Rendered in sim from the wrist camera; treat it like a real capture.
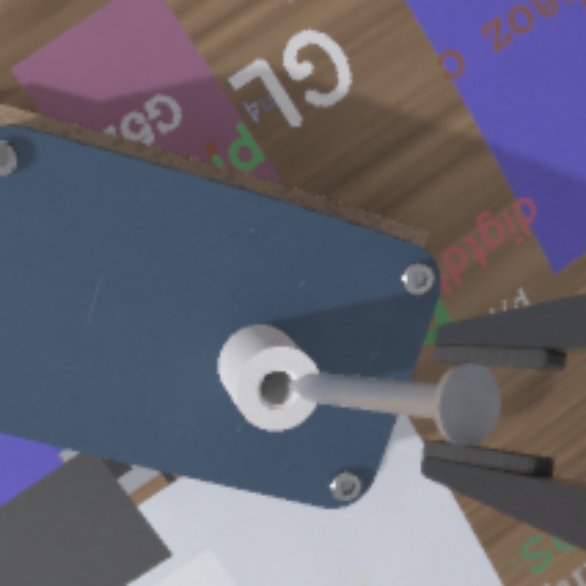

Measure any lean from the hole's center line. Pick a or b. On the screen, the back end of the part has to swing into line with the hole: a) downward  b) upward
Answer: a

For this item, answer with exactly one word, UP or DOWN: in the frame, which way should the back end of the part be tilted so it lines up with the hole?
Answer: DOWN

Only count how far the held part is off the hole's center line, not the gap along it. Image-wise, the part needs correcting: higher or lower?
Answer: Lower

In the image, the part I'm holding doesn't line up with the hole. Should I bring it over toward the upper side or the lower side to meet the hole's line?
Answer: lower

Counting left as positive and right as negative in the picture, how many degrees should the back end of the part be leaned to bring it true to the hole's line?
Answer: 17°

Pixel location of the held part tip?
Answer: (289, 384)

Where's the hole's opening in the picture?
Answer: (278, 389)

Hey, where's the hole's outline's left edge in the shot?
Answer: (261, 389)

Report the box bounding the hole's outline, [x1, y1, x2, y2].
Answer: [261, 372, 296, 406]

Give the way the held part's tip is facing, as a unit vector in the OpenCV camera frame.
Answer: [-0.38, -0.03, 0.92]

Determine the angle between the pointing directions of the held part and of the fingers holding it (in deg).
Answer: 0 deg

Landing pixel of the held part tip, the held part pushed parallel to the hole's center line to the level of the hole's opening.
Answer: (282, 376)
